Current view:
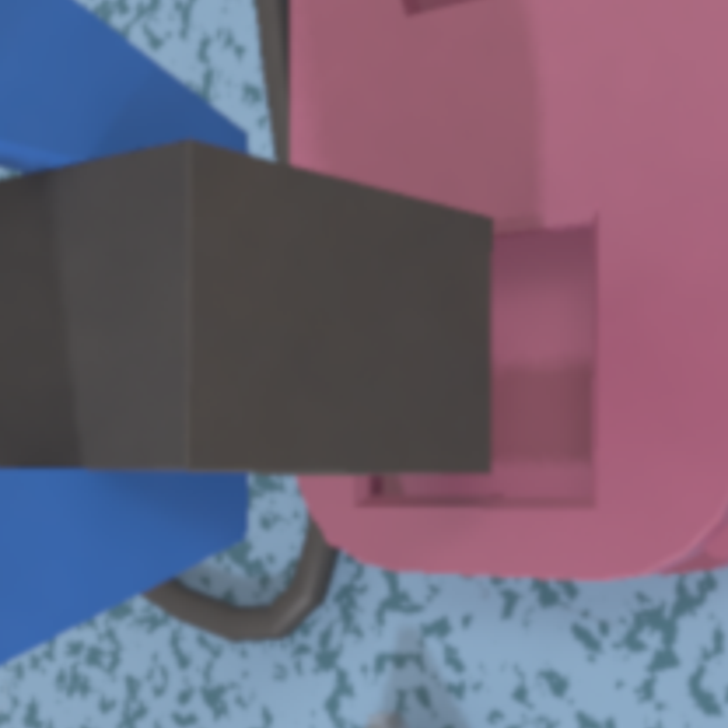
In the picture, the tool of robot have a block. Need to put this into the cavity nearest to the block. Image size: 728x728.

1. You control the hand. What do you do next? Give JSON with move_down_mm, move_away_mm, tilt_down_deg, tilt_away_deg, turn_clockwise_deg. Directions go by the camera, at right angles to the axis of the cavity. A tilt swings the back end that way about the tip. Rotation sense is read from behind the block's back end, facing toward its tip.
{"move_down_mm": 0.3, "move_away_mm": -1.3, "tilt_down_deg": 0, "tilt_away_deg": 0, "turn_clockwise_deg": 0}

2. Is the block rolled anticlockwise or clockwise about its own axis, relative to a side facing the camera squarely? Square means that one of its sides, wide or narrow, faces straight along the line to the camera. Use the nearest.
Anticlockwise
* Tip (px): (388, 353)
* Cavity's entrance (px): (468, 365)
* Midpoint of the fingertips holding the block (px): (227, 338)
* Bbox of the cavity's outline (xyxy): [362, 219, 586, 496]
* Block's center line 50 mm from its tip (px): (90, 317)
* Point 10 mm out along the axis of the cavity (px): (424, 360)
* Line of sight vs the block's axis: 36 degrees
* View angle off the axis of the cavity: 33 degrees
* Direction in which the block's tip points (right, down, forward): [0.66, 0.00, 0.75]
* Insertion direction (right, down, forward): [0.66, 0.00, 0.75]
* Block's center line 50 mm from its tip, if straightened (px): (90, 317)
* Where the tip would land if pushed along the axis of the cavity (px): (460, 362)
